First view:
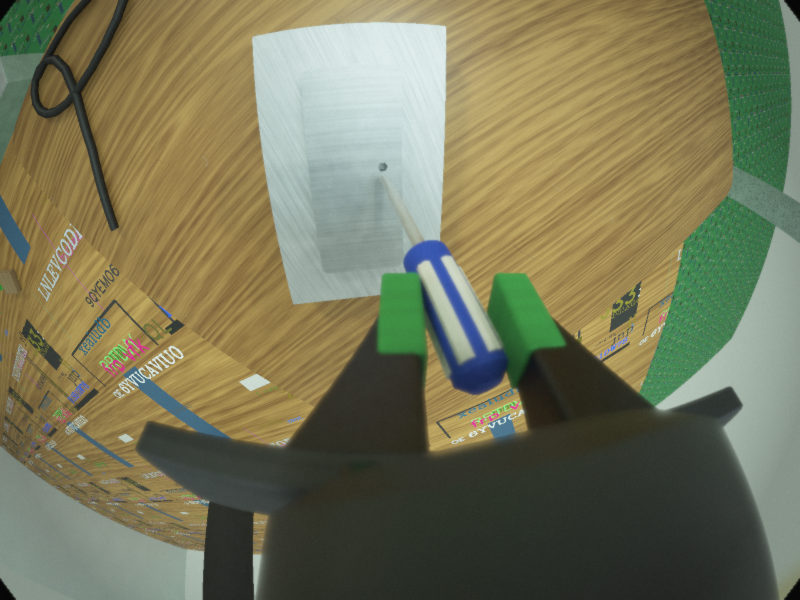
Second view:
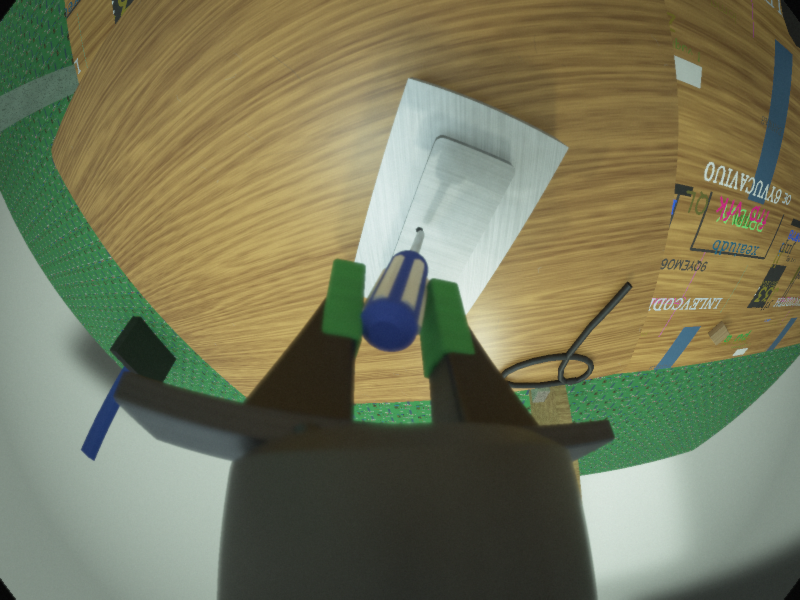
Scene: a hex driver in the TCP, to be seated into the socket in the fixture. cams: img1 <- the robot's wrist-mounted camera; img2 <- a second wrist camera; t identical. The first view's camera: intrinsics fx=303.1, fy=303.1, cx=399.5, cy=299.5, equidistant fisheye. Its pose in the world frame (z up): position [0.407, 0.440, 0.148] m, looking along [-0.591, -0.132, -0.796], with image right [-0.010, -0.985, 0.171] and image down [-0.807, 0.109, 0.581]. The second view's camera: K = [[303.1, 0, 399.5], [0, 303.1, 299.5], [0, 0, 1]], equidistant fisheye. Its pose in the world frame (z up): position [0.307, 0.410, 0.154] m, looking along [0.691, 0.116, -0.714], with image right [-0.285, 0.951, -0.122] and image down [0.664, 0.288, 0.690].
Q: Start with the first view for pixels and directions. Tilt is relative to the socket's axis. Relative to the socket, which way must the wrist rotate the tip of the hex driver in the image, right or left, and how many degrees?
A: Right, 7 degrees
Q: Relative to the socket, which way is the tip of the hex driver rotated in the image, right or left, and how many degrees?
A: Left, 7 degrees
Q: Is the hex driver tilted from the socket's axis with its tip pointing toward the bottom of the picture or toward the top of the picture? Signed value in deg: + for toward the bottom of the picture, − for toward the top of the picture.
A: -15
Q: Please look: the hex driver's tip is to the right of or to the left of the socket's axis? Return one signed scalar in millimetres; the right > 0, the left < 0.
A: -0.3
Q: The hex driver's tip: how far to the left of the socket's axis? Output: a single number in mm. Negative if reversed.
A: 0.3
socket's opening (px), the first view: (382, 167)
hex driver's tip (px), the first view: (384, 178)
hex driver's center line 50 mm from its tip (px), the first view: (430, 268)
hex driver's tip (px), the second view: (420, 234)
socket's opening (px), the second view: (419, 230)
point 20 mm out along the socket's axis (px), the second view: (416, 253)
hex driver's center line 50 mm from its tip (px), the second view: (406, 273)
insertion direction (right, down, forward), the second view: [0.12, -0.69, 0.71]
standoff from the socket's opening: 8.2 mm
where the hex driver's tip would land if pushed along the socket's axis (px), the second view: (422, 225)
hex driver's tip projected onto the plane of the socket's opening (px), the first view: (382, 174)
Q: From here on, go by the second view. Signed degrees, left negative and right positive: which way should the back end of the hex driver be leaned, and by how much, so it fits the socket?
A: +3°
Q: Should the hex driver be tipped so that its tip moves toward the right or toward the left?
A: Its tip should move toward the left.
